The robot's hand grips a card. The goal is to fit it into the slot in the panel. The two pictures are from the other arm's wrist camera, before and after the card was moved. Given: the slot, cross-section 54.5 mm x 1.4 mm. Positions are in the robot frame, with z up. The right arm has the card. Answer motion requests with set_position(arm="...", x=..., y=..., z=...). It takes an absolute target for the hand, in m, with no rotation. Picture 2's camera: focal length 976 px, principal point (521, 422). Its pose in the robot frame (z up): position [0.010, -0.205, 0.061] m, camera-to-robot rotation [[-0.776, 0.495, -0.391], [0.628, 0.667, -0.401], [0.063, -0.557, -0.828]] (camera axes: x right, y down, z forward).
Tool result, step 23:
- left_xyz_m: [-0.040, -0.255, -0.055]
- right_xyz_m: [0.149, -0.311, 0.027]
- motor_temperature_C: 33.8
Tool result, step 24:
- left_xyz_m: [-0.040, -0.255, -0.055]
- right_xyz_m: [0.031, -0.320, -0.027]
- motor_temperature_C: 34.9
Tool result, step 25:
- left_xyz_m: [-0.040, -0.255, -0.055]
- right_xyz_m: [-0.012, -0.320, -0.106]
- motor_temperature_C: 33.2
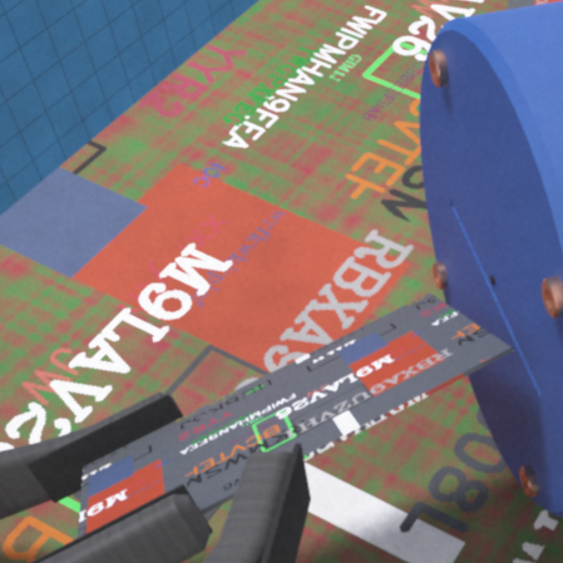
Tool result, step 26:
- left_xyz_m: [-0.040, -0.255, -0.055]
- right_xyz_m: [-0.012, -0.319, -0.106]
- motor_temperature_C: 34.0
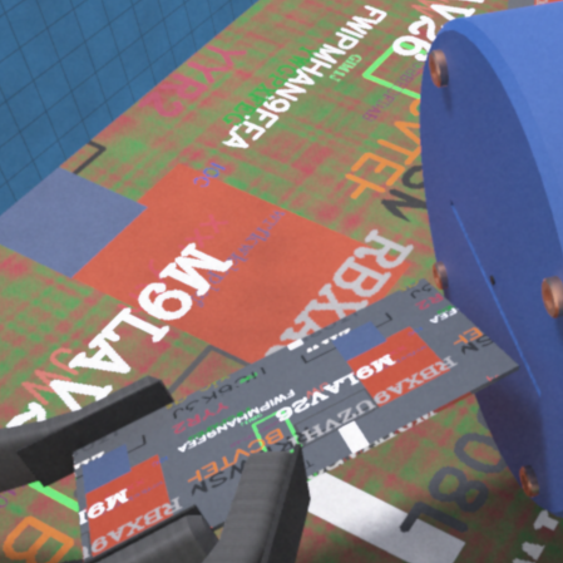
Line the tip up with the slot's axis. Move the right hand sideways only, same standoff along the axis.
set_position(arm="right", x=-0.012, y=-0.319, z=-0.100)
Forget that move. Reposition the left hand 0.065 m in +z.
set_position(arm="left", x=-0.040, y=-0.255, z=0.010)
